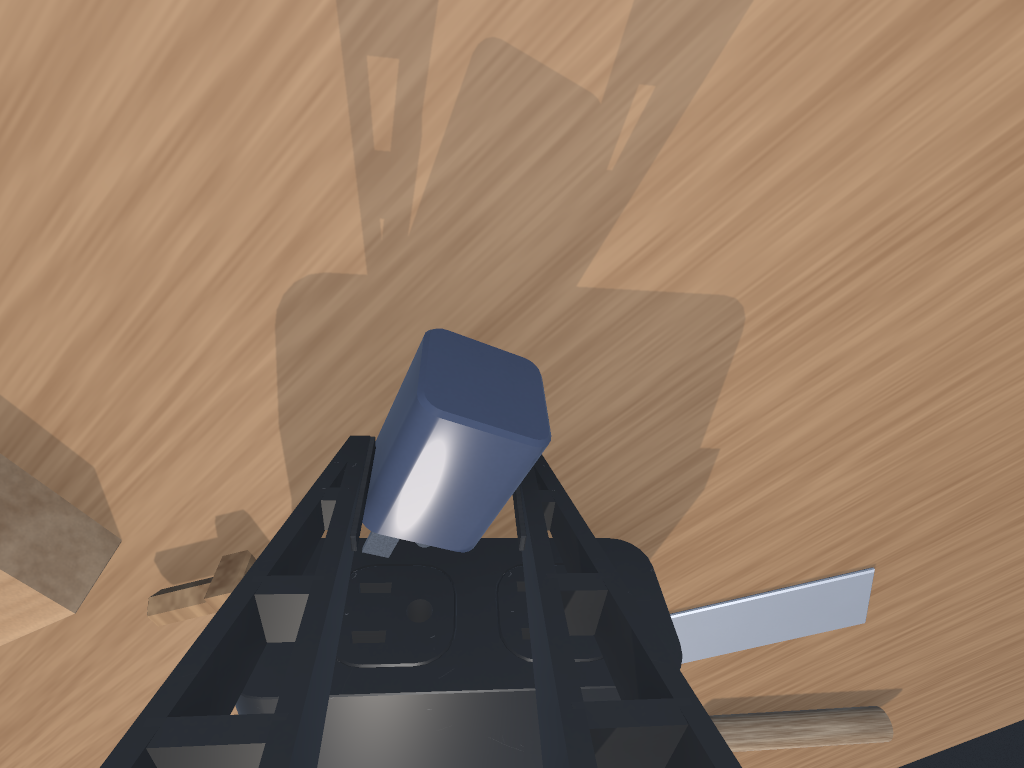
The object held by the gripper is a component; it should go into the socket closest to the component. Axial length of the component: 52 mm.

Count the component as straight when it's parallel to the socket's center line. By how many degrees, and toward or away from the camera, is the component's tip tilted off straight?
8 degrees, away from the camera.
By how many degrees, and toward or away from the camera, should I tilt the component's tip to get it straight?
8 degrees, toward the camera.
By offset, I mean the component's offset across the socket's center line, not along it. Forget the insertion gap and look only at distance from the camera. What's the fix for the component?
Move it toward the camera.
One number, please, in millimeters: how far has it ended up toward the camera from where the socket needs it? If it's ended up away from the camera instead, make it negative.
-13 mm
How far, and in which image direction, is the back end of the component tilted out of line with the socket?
19° to the right
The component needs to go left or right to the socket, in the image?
Left
